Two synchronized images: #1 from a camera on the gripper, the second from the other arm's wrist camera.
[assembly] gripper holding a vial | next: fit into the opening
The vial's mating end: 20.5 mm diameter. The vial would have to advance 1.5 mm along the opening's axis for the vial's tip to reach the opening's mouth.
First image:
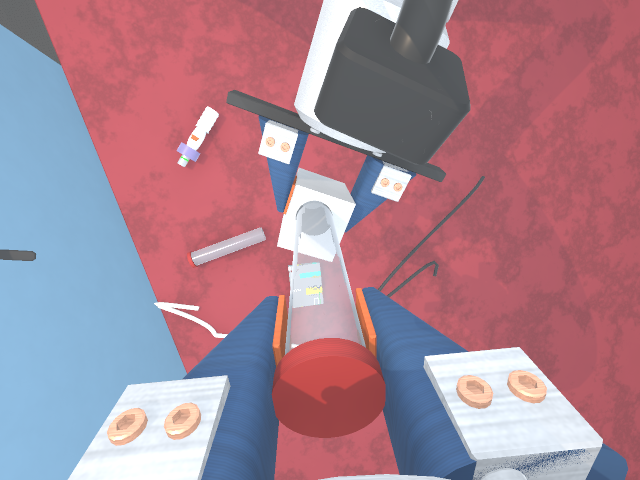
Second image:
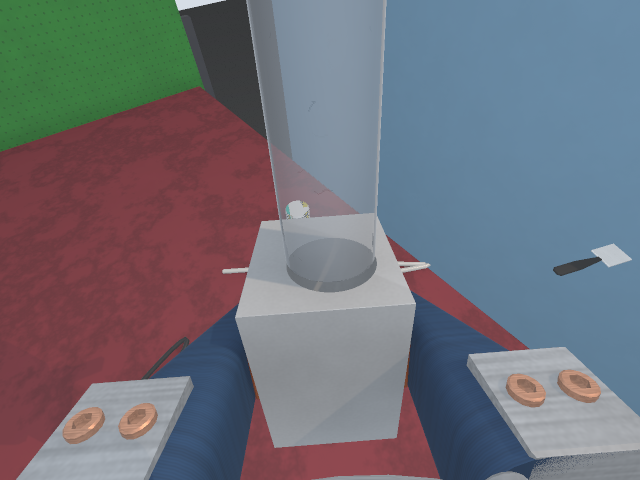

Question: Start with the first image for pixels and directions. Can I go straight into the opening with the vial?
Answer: Yes. It's lined up and straight, so guide it straight in.
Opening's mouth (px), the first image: (314, 218)
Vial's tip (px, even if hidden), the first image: (314, 219)
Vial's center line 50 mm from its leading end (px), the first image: (318, 261)
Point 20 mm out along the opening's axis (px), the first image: (315, 232)
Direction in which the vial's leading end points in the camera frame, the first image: [-0.05, -0.40, 0.92]
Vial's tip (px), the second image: (330, 256)
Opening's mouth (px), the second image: (331, 261)
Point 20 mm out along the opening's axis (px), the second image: (326, 180)
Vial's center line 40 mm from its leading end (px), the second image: (319, 52)
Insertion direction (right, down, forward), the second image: [0.06, 0.85, 0.52]
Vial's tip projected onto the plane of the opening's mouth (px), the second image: (330, 261)
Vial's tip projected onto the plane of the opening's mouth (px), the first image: (314, 218)
